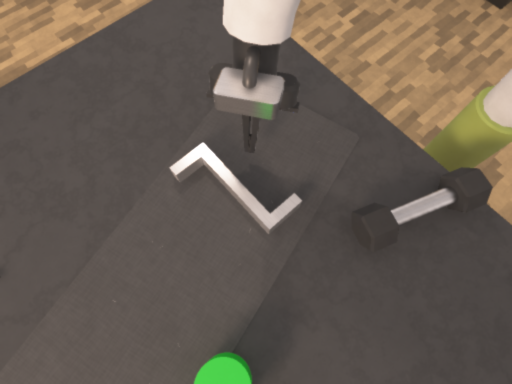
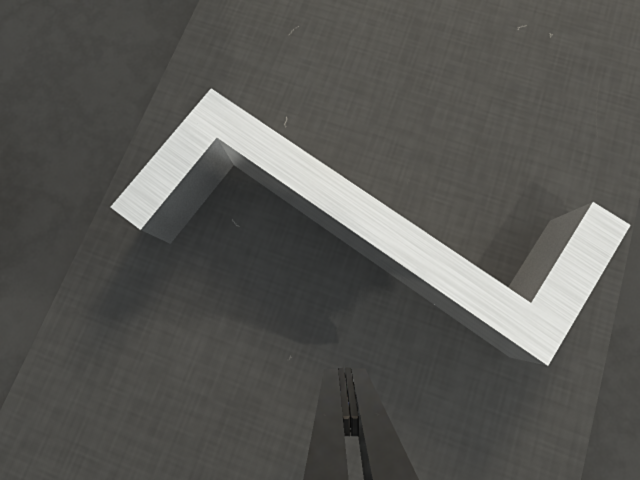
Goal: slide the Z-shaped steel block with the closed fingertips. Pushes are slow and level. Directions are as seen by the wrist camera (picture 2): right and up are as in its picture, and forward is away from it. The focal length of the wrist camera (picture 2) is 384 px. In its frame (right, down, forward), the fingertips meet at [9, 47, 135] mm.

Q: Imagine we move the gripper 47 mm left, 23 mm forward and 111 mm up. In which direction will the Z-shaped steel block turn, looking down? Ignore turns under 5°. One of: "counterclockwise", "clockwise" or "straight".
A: clockwise
